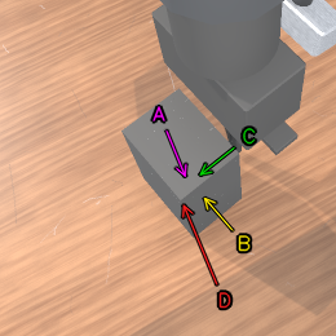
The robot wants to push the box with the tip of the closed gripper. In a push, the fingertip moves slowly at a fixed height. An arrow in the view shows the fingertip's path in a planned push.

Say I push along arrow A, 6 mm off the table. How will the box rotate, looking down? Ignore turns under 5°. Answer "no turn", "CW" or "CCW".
no turn
